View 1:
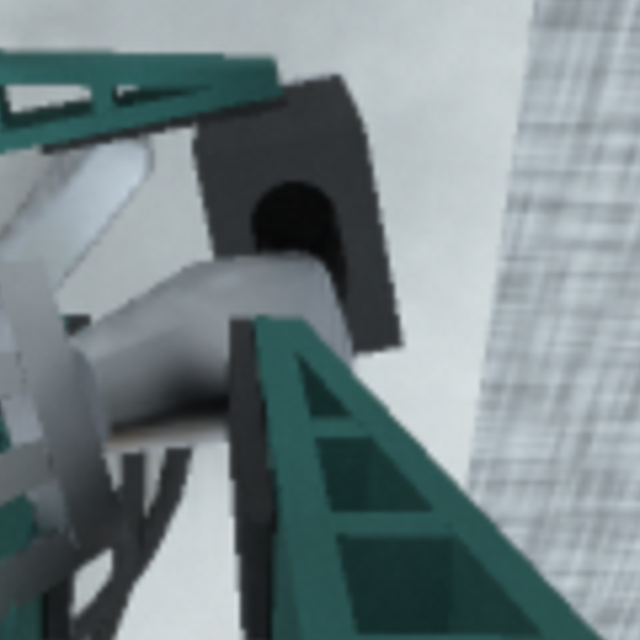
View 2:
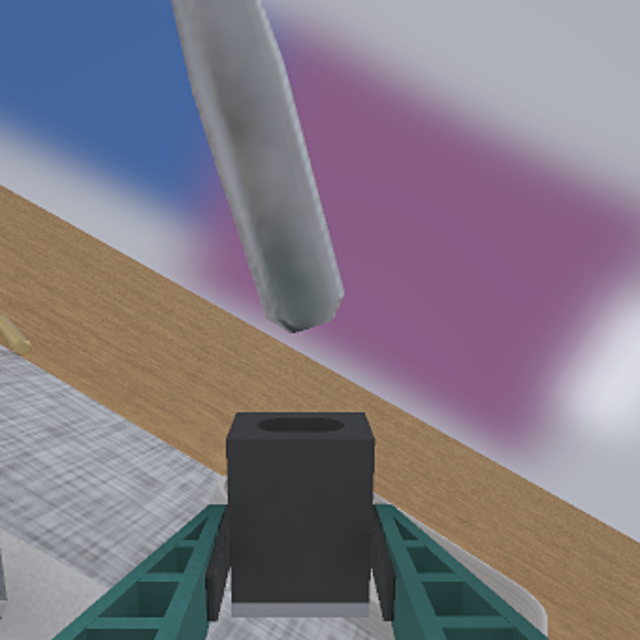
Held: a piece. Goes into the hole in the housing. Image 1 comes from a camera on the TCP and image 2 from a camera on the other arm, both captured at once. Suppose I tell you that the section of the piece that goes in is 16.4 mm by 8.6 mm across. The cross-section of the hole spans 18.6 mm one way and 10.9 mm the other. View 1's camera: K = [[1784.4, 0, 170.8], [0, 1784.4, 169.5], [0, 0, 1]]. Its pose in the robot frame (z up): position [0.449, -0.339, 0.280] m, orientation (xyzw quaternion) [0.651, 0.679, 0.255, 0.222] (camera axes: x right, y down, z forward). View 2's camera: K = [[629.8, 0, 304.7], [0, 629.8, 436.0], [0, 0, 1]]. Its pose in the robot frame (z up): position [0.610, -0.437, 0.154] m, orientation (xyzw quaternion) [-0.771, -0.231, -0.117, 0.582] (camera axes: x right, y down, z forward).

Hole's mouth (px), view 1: [300, 253]
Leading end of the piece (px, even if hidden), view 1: [310, 321]
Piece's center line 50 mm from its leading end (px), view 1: [210, 354]
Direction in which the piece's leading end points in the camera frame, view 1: [0.25, 0.02, 0.97]
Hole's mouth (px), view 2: [300, 424]
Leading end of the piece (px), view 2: [310, 323]
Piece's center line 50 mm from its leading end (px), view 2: [227, 42]
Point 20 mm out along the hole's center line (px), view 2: [300, 329]
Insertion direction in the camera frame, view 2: [0.00, 0.96, 0.28]
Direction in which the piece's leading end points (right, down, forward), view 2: [0.28, 0.85, 0.45]
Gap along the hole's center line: 21.1 mm
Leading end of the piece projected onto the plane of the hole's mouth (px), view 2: [310, 425]
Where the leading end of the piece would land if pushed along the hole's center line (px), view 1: [299, 269]
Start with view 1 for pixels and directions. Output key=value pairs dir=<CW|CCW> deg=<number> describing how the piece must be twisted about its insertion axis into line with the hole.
dir=CW deg=9
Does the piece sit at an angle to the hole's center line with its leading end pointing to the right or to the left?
Right
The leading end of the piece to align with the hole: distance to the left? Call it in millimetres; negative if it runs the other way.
-0.5
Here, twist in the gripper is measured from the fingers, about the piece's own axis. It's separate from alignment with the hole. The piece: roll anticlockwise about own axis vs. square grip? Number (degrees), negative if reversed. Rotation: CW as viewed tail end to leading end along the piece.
19
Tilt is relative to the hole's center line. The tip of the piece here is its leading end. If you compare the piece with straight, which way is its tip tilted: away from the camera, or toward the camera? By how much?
Away from the camera, 17 degrees
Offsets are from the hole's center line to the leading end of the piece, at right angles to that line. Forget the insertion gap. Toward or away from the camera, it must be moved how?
Toward the camera
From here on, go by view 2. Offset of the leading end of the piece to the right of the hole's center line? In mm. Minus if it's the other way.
2.1
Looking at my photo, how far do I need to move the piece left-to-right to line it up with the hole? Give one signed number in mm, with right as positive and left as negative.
-2.1 mm
